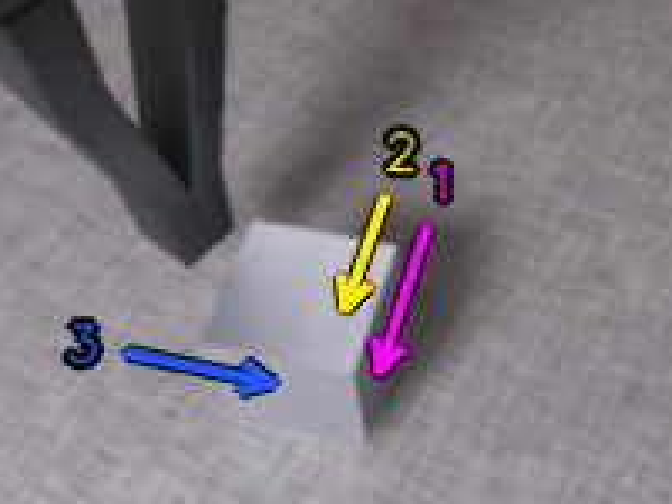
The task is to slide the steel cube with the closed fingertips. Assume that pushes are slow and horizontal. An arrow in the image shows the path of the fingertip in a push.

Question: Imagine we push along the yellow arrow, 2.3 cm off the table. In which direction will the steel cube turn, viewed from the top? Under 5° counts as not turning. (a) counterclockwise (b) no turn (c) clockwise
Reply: c
